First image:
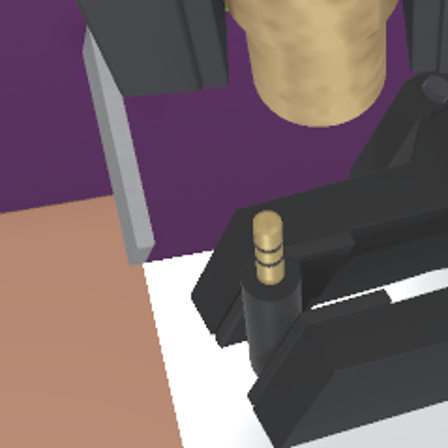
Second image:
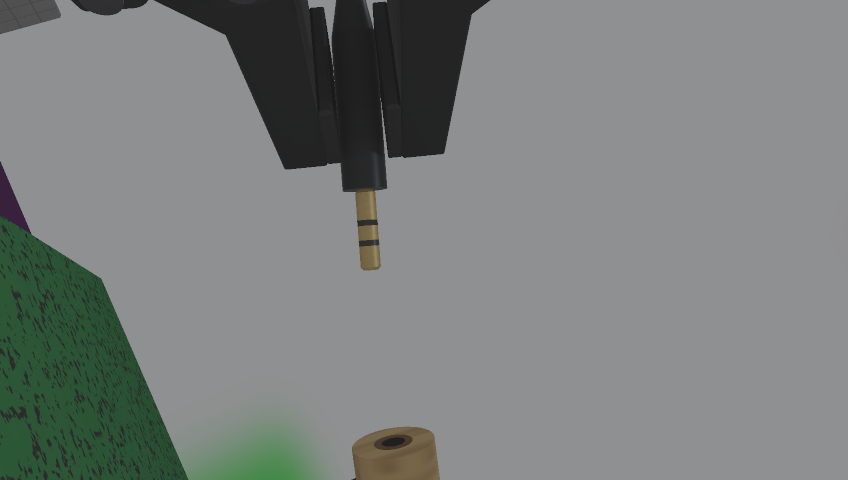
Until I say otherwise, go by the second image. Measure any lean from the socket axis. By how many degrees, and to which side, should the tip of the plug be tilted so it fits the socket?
3° to the right
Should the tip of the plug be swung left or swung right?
It should be swung right.
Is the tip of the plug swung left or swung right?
It's swung left.
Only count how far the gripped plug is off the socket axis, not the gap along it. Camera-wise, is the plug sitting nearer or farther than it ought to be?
farther
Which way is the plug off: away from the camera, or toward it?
away
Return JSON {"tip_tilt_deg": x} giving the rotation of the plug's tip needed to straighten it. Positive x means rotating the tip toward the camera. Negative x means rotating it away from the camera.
{"tip_tilt_deg": -5}
